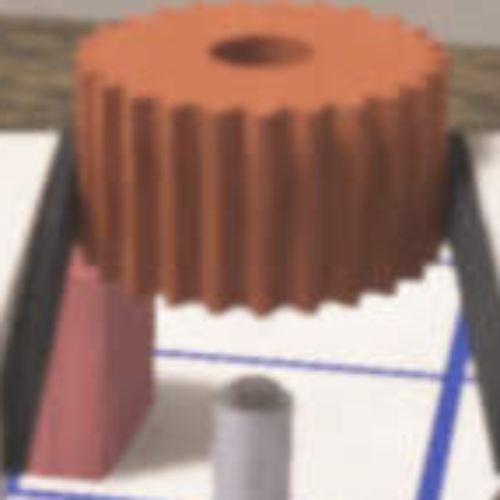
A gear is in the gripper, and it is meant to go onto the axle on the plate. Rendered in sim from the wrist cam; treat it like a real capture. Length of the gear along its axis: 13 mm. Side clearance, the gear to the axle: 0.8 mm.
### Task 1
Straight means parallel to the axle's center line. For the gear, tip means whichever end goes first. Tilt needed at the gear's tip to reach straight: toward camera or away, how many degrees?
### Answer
Toward, 5.2°
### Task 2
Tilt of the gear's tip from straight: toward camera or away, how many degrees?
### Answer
Away, 5.2°
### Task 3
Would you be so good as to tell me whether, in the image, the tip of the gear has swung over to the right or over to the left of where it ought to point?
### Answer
It has swung 1.7° over to the right.
